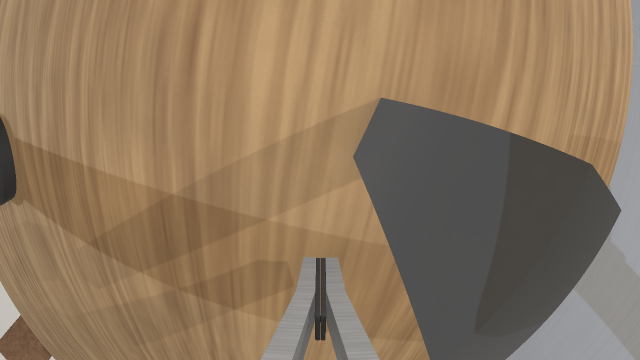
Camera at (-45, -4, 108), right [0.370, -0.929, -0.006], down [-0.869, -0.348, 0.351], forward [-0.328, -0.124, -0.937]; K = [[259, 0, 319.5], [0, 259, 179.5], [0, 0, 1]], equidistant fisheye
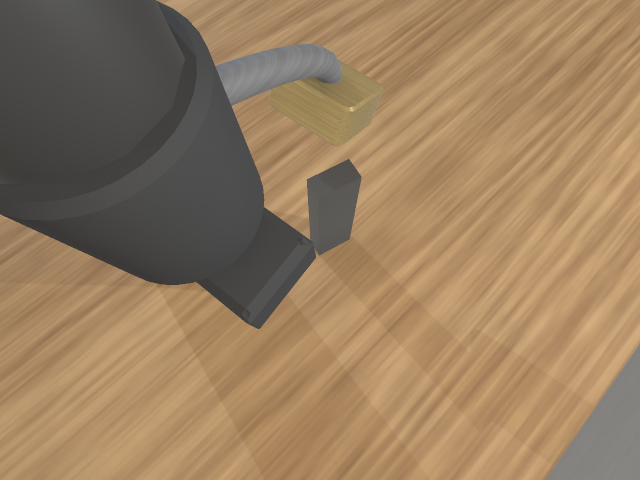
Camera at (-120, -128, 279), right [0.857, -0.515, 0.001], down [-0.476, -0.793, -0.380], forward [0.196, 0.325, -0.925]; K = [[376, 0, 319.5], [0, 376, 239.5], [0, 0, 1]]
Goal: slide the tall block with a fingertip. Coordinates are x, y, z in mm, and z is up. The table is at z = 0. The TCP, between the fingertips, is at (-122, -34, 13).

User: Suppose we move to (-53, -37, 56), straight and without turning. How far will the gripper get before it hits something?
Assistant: About 51 mm

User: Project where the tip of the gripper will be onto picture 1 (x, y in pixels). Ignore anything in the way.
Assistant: (441, 181)

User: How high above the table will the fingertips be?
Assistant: 56 mm

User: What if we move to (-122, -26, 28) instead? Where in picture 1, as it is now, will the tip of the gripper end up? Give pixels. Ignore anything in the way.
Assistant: (302, 289)

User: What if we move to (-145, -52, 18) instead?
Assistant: (337, 318)

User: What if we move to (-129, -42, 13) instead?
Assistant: (329, 287)

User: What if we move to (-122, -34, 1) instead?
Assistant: (320, 257)
